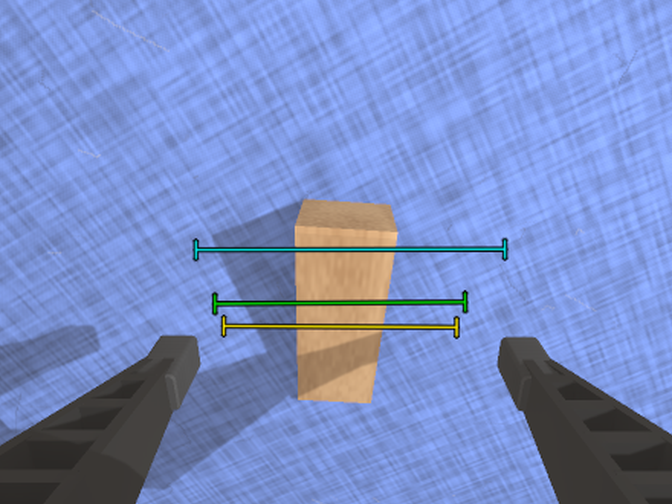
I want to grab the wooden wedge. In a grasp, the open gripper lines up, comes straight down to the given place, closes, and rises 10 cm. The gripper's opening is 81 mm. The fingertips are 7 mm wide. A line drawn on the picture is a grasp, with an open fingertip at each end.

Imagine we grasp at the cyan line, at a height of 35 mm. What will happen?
The fingers miss it, and close on air.
